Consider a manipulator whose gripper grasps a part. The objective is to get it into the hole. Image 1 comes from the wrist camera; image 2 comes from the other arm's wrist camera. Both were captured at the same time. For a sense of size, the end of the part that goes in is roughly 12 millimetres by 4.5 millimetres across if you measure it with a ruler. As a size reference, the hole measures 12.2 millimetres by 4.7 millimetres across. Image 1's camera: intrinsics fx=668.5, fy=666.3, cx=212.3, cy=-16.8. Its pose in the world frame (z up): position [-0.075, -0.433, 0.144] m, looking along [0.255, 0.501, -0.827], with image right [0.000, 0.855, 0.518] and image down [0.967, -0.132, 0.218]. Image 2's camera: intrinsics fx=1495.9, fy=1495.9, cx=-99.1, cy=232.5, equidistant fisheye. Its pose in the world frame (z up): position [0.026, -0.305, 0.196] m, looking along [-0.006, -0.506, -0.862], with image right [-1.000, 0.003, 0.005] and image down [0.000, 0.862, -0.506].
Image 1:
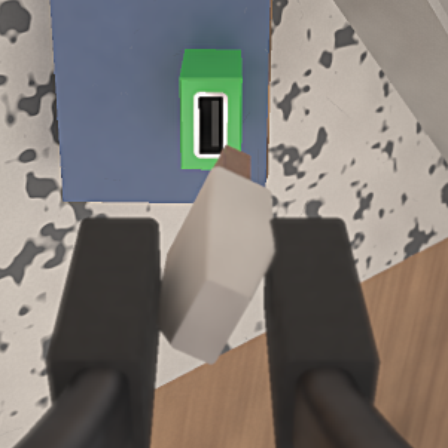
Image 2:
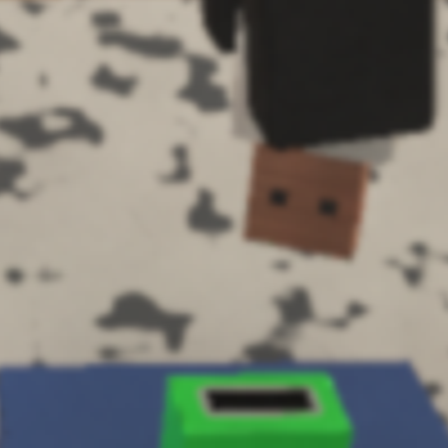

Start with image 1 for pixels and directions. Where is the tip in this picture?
[222, 179]
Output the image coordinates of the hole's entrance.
[210, 125]
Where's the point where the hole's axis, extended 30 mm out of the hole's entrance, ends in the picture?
[204, 218]
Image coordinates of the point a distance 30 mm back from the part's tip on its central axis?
[210, 313]
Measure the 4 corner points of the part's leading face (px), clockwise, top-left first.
[225, 143], [251, 155], [219, 214], [193, 203]
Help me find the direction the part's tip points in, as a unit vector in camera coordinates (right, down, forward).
[0.06, -0.24, 0.97]
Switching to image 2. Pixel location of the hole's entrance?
[259, 400]
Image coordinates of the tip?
[300, 243]
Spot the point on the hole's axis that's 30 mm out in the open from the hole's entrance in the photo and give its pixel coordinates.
[292, 159]
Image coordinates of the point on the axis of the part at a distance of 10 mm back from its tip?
[312, 156]
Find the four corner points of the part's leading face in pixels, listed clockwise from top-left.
[250, 224], [358, 246], [351, 263], [241, 240]
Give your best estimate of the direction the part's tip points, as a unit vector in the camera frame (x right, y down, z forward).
[-0.02, 0.91, 0.42]
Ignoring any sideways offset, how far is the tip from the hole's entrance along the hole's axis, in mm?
21 mm
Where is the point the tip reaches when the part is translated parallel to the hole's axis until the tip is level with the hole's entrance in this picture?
[275, 412]
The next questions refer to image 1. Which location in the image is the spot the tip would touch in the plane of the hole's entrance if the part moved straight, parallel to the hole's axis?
[223, 119]
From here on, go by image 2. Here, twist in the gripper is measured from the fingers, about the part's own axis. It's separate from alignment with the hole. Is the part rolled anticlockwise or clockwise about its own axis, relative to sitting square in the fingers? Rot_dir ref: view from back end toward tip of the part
clockwise
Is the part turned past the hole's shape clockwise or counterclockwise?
clockwise
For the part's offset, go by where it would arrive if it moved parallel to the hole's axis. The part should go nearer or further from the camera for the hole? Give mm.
Further, 2 mm.
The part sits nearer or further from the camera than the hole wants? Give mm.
Nearer, 2 mm.
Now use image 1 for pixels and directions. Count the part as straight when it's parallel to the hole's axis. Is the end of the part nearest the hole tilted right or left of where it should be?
right
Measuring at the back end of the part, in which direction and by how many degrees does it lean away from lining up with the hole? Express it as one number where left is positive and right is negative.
+2°
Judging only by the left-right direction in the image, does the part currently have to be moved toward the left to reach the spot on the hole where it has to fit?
Yes
